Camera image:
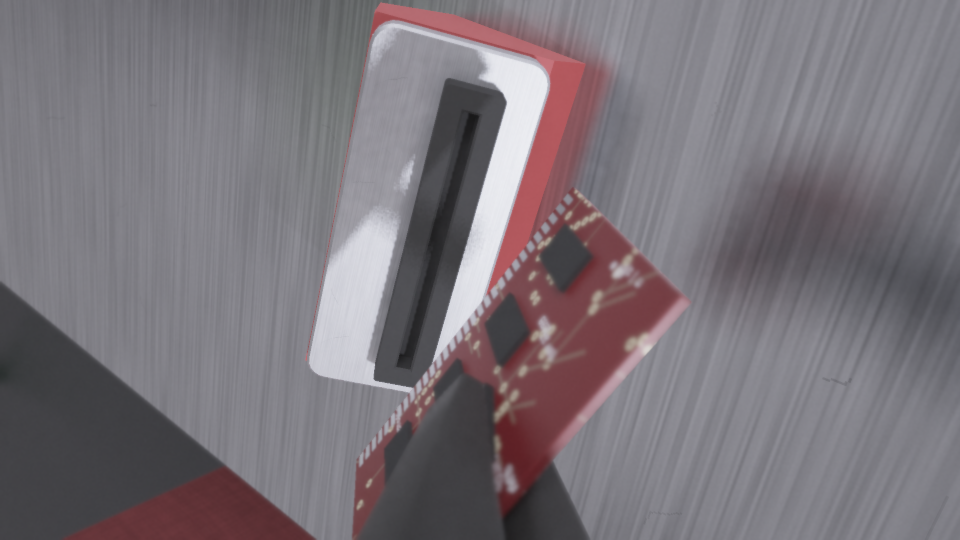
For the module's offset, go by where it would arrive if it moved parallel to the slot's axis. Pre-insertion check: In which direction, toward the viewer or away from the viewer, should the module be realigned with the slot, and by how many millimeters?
Away from the viewer, 2.6 mm

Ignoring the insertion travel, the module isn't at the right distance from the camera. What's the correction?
Move it farther from the camera.

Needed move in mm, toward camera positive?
-2.6 mm

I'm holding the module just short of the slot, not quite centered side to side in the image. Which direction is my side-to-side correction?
Leftward.

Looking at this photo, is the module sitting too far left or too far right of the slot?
It's sitting too far right.

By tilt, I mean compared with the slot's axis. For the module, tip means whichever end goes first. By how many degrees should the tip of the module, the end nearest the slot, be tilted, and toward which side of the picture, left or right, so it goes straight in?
4° to the right

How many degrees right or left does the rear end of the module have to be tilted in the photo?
4° left.

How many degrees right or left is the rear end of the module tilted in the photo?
4° right.

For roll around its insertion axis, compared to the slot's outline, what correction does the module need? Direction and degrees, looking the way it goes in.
Counterclockwise 22°

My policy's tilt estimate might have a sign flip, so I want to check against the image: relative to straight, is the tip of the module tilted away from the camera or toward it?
The tip is tilted away from the camera.

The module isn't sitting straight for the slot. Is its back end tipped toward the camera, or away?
Toward

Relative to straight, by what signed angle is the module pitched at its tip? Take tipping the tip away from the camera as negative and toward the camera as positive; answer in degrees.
-5°
